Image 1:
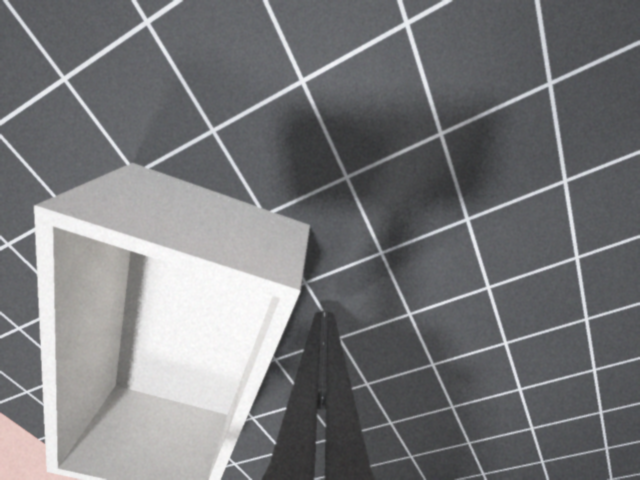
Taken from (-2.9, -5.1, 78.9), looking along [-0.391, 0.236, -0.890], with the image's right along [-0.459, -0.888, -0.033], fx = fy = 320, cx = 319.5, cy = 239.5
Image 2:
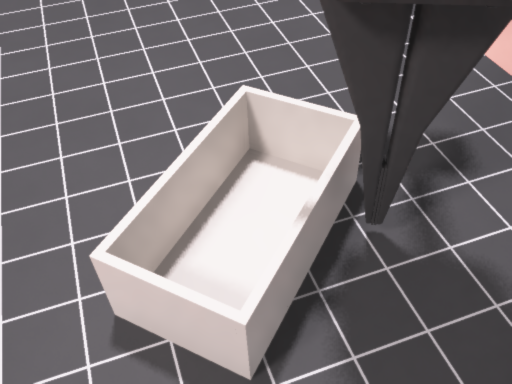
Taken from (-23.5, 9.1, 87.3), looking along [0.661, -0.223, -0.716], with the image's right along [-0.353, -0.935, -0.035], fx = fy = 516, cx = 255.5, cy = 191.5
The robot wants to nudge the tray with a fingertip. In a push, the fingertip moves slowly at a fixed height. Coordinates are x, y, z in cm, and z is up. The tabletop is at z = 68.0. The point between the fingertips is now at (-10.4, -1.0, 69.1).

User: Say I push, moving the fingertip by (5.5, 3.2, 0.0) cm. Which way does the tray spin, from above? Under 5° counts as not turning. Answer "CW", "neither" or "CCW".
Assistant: CCW
